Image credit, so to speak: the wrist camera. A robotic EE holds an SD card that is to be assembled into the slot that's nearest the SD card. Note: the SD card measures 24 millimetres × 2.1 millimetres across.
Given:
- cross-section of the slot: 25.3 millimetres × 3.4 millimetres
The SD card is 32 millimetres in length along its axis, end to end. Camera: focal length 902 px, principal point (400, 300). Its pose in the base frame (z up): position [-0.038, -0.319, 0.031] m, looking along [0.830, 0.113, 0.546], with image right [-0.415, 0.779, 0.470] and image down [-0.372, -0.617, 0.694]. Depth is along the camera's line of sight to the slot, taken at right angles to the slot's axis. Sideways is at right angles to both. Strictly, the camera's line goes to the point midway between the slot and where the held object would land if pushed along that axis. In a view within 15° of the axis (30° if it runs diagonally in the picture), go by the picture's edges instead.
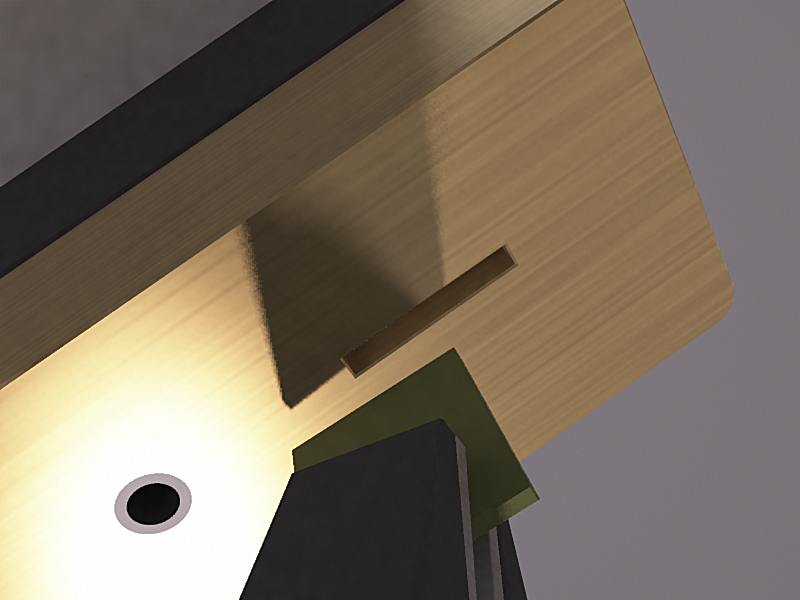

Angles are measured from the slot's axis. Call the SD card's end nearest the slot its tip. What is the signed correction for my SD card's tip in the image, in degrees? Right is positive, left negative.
-4.9°

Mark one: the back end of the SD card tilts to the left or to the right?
left

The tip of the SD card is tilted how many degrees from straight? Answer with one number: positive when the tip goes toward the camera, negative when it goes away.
-10.8°

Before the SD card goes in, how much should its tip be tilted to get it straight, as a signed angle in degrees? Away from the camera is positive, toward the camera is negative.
-10.8°

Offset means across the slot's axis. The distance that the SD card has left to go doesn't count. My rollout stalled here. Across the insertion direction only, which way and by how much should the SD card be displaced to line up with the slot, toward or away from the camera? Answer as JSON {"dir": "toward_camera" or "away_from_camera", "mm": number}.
{"dir": "toward_camera", "mm": 3}

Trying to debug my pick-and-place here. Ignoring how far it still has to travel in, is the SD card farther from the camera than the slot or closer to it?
Farther

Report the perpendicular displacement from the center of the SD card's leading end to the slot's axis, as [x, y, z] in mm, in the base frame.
[-1.4, 12.2, -3.0]

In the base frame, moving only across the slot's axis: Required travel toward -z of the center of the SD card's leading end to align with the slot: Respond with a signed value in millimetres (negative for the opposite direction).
+3

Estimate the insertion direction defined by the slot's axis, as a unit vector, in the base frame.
[0.99, 0.11, 0.00]

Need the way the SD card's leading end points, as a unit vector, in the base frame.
[0.96, 0.19, 0.19]

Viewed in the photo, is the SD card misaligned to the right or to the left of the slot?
Left

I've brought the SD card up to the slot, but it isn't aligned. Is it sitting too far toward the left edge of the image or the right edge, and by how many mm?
The left edge, 12 mm

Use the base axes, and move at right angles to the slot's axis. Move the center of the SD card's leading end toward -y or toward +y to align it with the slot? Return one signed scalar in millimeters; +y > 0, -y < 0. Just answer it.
+12

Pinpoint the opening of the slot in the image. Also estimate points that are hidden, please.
(430, 311)

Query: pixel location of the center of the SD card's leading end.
(376, 404)

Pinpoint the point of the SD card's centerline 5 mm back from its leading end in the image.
(382, 423)

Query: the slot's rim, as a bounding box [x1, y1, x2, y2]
[342, 245, 516, 376]

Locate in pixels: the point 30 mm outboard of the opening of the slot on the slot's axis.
(535, 445)

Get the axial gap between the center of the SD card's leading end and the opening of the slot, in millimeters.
6 mm

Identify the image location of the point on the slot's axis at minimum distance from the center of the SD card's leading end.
(446, 331)

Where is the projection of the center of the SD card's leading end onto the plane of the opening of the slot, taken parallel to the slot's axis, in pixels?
(363, 381)
